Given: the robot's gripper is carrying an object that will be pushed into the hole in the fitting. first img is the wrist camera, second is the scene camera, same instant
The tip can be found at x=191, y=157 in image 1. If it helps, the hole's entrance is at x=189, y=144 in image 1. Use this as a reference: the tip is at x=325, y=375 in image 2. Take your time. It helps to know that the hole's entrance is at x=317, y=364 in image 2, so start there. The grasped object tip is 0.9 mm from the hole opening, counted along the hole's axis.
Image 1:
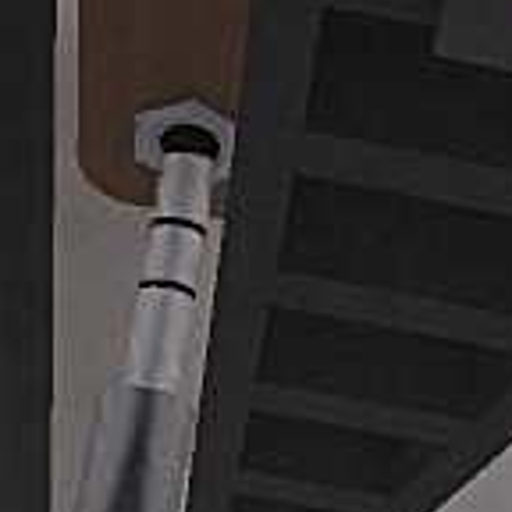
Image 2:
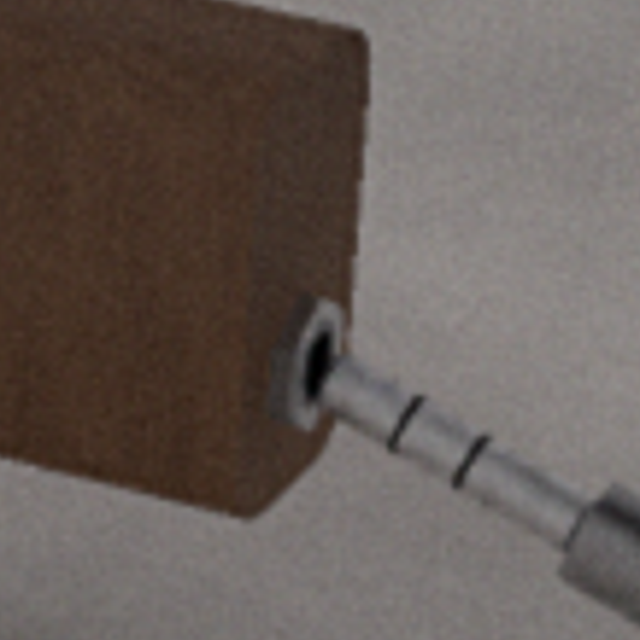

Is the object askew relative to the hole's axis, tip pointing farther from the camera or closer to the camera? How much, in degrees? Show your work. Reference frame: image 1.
Tip at x=191, y=157
30 mm back along its center line: x=146, y=403
If it were straight, that would be at x=147, y=364
The difference has a component of 51.6 px farther from the camera
At about 5.33 px/mm, that's 51.6 / 5.33 = 9.7 mm
Its rear end leans asin(9.7 / 30) = 19° that way, so its tip points closer to the camera
So: 19° closer
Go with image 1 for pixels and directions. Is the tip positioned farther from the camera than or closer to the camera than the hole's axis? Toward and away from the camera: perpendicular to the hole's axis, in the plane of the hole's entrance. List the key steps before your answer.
Image 1: tip at x=191, y=157, hole at x=189, y=144
Image 2: tip at x=325, y=375, hole at x=317, y=364
Let g be the gap along the axis, d the offset away from image 1's camera, and s the offset to the right in image 1
s ≈ 0.4 mm
In image 1 it looks 1.4 mm out along the axis: 0.72 g + 0.69 d = 1.4
In image 2 it looks 0.9 mm across the axis (down is positive): 0.92 d - 0.38 s = 0.9
Solving: g = 0.8 mm, d = 1.1 mm
So: farther
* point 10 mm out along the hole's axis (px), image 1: x=176, y=207
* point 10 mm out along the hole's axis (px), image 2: x=411, y=387
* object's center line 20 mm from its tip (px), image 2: x=499, y=478
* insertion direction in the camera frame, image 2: [-0.91, -0.23, 0.33]
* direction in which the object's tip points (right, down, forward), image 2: [-0.84, -0.51, 0.16]
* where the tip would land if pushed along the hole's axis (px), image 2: x=317, y=373
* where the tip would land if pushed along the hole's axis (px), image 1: x=192, y=152
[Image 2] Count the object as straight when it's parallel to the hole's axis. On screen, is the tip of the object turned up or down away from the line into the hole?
up
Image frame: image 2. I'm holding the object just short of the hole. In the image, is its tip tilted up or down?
Up
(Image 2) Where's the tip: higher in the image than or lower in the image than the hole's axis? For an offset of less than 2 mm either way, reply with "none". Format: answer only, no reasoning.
none
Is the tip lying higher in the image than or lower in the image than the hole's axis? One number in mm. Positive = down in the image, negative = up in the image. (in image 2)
+0.9
